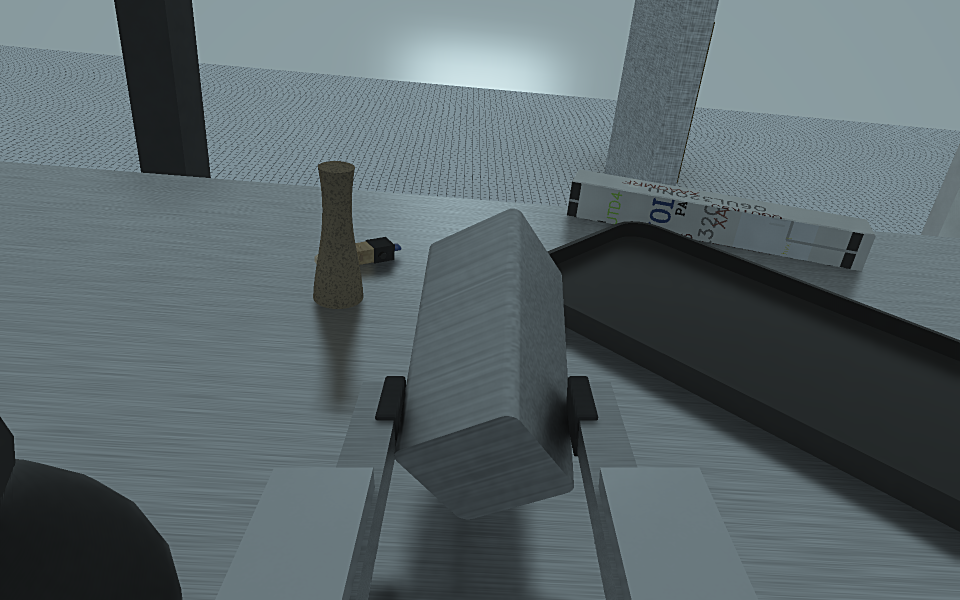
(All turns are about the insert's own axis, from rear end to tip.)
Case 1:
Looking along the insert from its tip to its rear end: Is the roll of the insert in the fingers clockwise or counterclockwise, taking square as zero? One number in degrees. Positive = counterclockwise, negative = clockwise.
-30
